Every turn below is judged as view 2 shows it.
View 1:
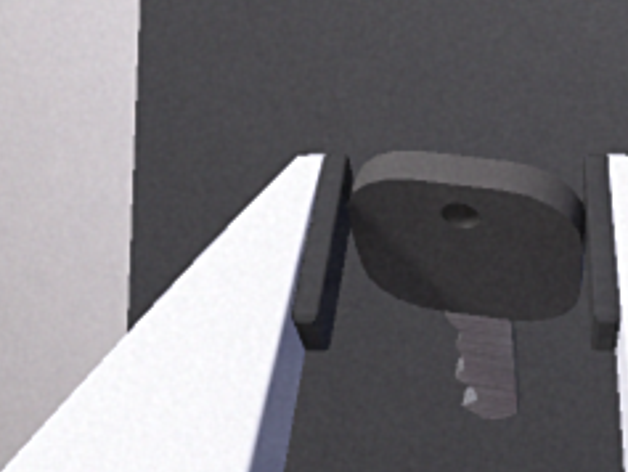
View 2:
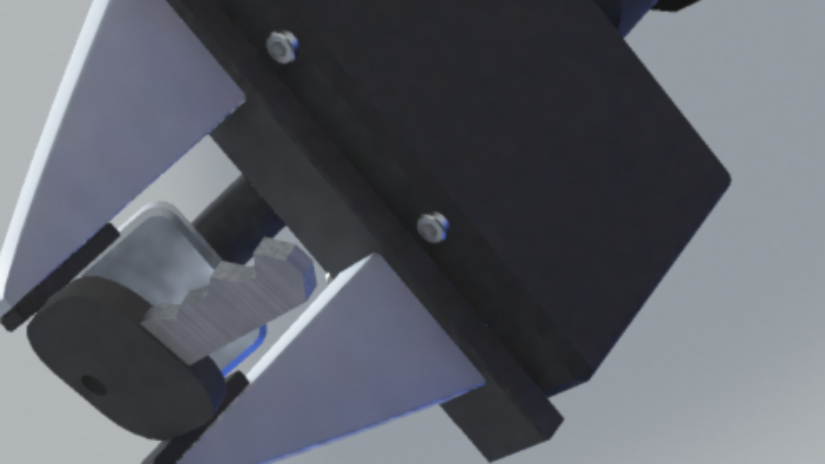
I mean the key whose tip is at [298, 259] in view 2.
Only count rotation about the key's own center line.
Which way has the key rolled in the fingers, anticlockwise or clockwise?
anticlockwise
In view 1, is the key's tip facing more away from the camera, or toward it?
away
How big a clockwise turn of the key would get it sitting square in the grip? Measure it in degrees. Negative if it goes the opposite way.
9
